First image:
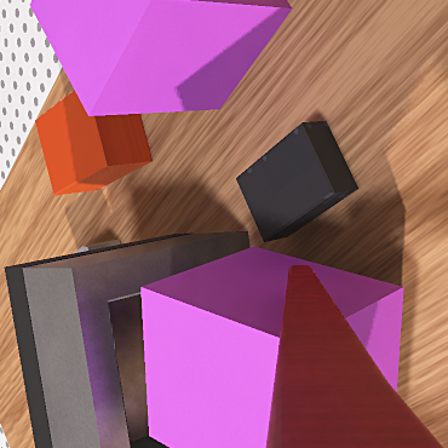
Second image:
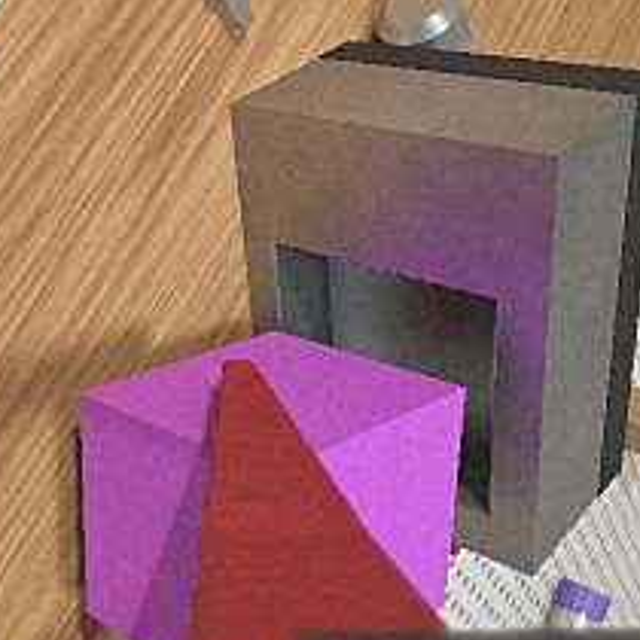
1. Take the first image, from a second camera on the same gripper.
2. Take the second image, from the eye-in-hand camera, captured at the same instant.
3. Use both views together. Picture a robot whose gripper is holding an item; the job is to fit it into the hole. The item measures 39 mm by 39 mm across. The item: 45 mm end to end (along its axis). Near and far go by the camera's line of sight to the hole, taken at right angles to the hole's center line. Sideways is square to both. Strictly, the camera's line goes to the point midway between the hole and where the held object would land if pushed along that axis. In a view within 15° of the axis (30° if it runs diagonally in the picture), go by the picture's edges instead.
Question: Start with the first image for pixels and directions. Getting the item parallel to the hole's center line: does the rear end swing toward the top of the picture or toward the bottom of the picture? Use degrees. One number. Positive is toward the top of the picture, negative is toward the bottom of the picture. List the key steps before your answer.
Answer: Leading end at [203, 337]
20 mm back along its center line: [263, 361]
If it were straight, that would be at [258, 343]
The difference has a component of 16.7 px toward the bottom of the picture
At about 4.29 px/mm, that's 16.7 / 4.29 = 3.9 mm
Its rear end leans asin(3.9 / 20) = 11° that way, so its leading end points toward the top of the picture
Answer: +11
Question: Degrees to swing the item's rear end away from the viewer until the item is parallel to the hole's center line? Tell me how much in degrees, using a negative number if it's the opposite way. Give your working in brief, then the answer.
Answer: Leading end at [203, 337]
20 mm back along its center line: [263, 361]
If it were straight, that would be at [258, 343]
The difference has a component of 9.4 px away from the viewer
At about 3.03 px/mm, that's 9.4 / 3.03 = 3.1 mm
Its rear end leans asin(3.1 / 20) = 9° that way, so its leading end points toward the viewer
Answer: -9
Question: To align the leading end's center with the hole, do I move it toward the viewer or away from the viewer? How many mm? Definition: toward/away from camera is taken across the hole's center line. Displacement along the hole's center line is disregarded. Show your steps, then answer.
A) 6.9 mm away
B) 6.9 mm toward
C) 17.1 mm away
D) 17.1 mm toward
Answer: The first image: leading end at [203, 337], hole at [188, 362]
The second image: leading end at [356, 462], hole at [378, 376]
Let g be the gap along the axis, d the offset away from the first image's camera, and s the offset downward in the first image
s ≈ -7.0 mm
In the first image it looks 2.8 mm out along the axis: 0.63 g + 0.78 d + 0.02 s = 2.8
In the second image it looks 8.8 mm across the axis (down is positive): -0.95 d - 0.32 s = 8.8
Solving: g = 13.2 mm, d = -6.9 mm
Answer: A
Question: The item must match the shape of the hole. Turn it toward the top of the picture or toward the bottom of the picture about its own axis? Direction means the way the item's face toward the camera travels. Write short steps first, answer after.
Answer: Across its leading end, its midline runs from [201, 265] to [205, 404]
Matched to the hole, that would run from [205, 263] to [202, 406]
So it's rolled about 4° toward the bottom of the picture
Answer: up
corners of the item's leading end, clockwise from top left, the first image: [140, 286], [254, 246], [254, 377], [149, 435]
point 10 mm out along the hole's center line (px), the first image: [212, 366]
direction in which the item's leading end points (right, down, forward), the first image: [-0.74, -0.21, 0.64]
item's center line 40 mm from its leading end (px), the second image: [190, 541]
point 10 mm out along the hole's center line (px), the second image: [346, 403]
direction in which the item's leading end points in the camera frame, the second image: [0.74, -0.22, 0.63]
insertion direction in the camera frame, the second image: [0.68, -0.45, 0.58]
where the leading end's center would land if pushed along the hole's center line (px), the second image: [398, 424]
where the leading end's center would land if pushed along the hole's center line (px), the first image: [172, 333]
